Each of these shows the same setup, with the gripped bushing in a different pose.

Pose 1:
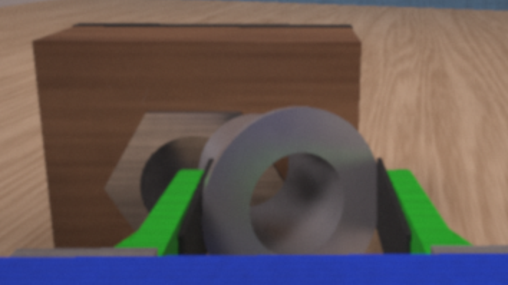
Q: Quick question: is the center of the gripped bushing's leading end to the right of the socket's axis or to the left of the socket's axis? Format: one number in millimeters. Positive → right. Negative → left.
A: +12.0
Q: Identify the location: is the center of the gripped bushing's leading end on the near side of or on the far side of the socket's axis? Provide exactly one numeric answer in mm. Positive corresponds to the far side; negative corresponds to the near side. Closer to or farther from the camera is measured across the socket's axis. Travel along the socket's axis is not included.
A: -16.7
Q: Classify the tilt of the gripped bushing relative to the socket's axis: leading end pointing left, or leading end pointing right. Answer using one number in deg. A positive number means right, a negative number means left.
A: -17

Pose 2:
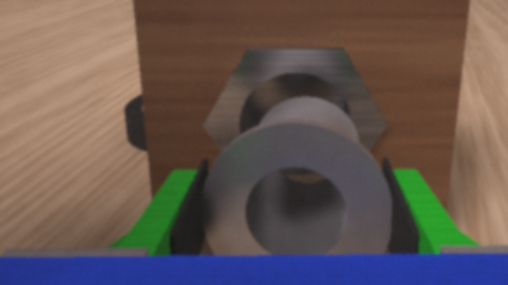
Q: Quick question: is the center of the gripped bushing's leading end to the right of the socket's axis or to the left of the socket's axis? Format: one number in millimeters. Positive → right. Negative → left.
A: +2.7
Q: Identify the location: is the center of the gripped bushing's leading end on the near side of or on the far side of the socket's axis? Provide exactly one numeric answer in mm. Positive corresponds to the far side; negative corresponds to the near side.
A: +0.2
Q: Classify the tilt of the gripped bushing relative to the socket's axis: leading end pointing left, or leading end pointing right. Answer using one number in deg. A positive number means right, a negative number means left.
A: +5

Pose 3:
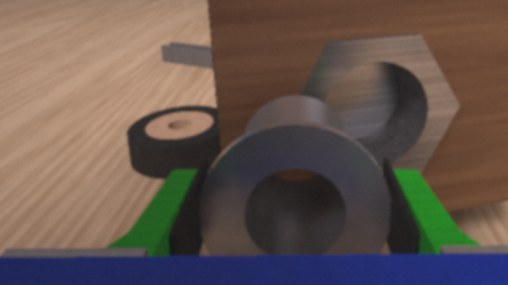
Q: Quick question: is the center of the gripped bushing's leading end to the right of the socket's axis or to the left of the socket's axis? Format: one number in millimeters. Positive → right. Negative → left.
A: -22.6
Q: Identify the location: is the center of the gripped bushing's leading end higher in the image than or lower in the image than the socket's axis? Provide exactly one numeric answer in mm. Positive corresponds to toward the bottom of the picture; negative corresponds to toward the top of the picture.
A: +3.1
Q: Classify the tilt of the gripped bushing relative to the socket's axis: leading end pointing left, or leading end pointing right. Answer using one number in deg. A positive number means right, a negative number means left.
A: +11

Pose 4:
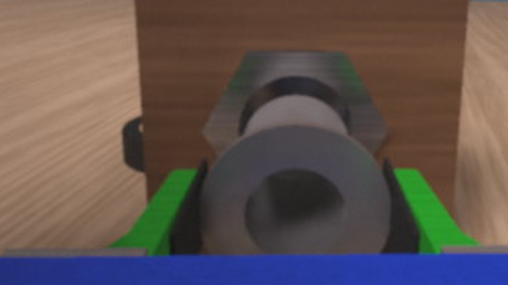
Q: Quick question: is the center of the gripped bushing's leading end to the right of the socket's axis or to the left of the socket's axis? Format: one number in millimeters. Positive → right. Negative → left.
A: 0.0
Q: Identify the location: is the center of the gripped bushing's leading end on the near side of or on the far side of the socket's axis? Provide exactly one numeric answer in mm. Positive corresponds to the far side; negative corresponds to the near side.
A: 0.0
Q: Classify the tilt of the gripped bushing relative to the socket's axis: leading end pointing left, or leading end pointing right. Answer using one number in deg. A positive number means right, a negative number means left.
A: 0

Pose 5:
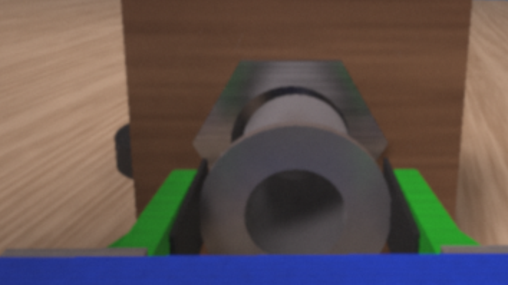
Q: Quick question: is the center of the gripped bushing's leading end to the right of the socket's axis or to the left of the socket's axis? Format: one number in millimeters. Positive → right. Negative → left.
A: +1.2
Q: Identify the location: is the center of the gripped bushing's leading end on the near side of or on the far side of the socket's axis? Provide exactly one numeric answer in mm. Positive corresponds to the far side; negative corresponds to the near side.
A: -1.3
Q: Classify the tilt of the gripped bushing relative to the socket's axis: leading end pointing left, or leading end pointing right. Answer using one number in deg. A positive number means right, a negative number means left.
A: 0

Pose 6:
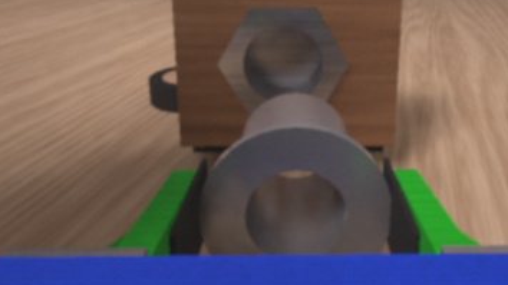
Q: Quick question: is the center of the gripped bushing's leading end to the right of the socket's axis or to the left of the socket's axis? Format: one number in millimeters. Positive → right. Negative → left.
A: +4.7
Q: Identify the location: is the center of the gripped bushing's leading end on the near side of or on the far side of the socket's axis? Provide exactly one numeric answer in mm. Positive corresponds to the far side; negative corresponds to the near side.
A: +0.7
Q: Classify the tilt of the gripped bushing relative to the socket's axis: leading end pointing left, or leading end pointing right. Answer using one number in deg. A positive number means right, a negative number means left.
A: 0

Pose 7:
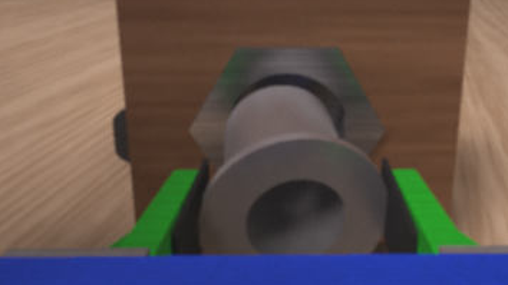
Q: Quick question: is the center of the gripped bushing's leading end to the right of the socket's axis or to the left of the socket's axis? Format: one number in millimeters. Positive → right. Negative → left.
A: -2.1
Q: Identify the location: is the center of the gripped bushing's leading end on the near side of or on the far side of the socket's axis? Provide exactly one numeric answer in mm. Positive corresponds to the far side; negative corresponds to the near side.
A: -1.1
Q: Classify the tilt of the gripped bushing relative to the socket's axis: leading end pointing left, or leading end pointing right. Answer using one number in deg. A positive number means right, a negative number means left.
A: -9
